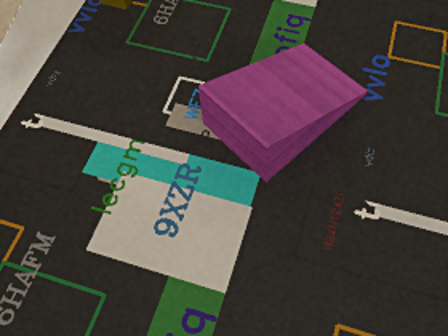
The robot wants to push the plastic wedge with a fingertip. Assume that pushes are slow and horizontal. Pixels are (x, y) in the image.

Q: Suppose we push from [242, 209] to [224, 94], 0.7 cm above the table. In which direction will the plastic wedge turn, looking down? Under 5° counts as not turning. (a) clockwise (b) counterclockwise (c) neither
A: a
